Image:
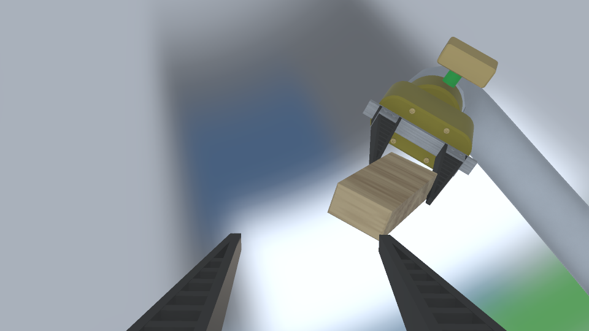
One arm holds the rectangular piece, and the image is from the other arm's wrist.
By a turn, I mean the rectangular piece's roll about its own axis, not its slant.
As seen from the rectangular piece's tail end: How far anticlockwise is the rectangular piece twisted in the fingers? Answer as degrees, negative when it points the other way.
-11

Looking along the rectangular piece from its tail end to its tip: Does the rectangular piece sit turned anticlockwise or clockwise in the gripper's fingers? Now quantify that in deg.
11° clockwise

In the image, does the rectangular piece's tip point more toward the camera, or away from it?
toward
